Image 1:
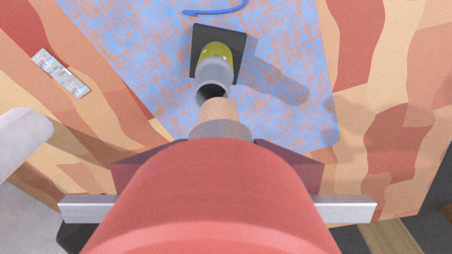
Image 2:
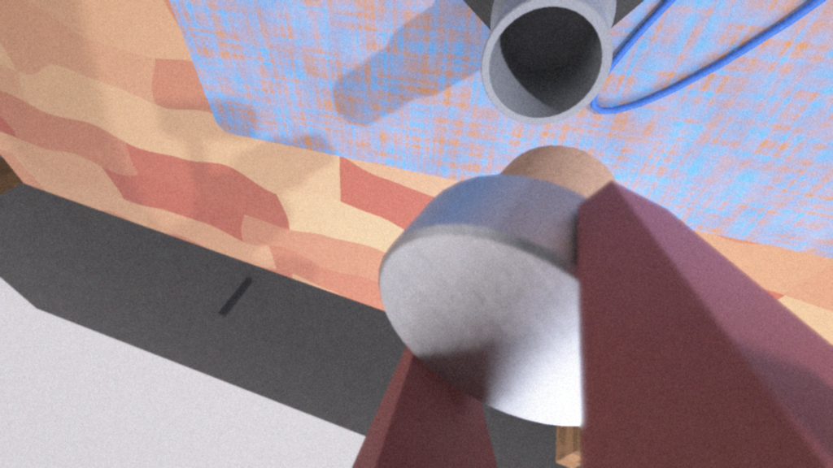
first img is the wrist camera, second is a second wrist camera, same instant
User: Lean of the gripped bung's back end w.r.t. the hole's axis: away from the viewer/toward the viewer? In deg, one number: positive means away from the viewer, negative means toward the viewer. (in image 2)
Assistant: -5
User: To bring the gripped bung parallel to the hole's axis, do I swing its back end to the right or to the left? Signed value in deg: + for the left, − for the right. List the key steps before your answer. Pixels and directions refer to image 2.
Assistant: Leading end at x=555, y=199
30 mm back along its center line: x=515, y=284
If it were straight, that would be at x=550, y=301
The difference has a component of 36.4 px to the left
At about 5.83 px/mm, that's 36.4 / 5.83 = 6.2 mm
Its back end leans asin(6.2 / 30) = 12° that way, so its leading end points to the right
So: -12
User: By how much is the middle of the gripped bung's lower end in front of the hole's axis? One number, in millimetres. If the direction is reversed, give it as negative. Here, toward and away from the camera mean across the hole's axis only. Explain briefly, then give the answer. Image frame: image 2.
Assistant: Image 2: leading end at x=555, y=199, hole at x=542, y=67
Image 1: leading end at x=218, y=110, hole at x=211, y=98
Let g be the gap along the axis, d the offset away from image 2's camera, and s the offset to the right in image 2
s ≈ 6.1 mm
In image 2 it looks 28.1 mm out along the axis: 0.33 g + 0.94 d - 0.07 s = 28.1
In image 1 it looks 8.6 mm out along the axis: 0.49 g - 0.62 d - 0.61 s = 8.6
Solving: g = 44.0 mm, d = 14.9 mm
So: -14.9
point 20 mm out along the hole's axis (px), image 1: x=210, y=109
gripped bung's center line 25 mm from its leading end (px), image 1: x=219, y=136
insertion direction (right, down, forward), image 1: [0.00, -0.61, 0.79]
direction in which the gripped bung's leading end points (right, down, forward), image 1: [-0.06, -0.76, 0.64]
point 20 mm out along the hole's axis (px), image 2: x=538, y=95
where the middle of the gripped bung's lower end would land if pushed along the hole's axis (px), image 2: x=559, y=115
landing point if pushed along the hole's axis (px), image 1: x=219, y=85
